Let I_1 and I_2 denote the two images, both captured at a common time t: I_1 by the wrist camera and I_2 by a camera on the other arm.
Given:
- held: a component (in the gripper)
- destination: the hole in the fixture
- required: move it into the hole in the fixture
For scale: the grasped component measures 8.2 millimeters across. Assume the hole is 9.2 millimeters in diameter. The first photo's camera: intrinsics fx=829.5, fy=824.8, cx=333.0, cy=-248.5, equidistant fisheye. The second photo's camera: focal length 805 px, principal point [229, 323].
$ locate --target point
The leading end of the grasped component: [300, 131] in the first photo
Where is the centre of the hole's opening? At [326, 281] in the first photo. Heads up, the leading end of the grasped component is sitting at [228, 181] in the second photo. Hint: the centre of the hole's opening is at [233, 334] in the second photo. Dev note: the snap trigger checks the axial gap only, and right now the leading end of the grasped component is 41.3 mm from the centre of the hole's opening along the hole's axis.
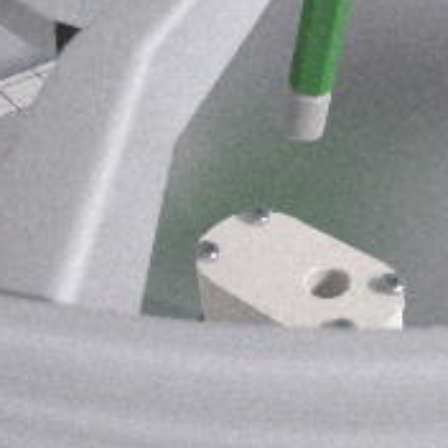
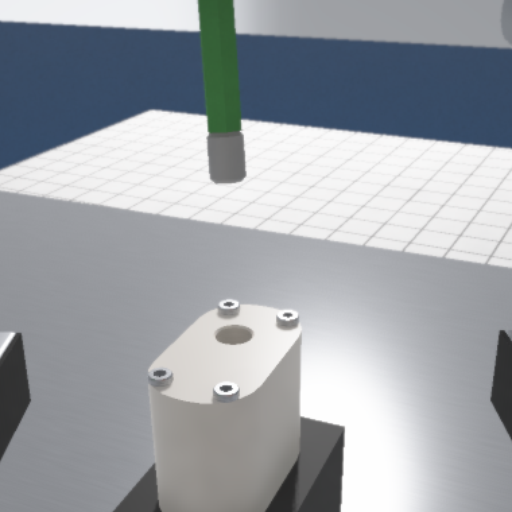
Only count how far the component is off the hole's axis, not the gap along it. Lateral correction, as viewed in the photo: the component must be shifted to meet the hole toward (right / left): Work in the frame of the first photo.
Right
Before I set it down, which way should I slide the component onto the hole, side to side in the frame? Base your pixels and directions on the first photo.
Right
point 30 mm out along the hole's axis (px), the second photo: [230, 221]
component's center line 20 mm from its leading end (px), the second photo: [221, 87]
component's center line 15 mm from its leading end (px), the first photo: [313, 67]
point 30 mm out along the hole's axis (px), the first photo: [325, 180]
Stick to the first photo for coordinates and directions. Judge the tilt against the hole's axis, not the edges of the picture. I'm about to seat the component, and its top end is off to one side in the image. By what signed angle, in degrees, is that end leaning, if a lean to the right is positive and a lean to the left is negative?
10°
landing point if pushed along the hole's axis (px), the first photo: [305, 277]
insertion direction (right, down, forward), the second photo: [0.03, 0.88, 0.47]
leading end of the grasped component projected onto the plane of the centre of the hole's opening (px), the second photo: [233, 343]
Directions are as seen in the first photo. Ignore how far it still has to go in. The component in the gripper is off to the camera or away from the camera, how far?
Away from the camera, 1.3 mm.
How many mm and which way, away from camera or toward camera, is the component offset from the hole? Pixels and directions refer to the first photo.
1.3 mm away from the camera.
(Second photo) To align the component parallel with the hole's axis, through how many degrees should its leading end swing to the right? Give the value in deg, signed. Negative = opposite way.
-2
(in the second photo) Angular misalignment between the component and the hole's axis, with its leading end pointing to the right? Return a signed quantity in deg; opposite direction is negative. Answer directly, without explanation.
+2
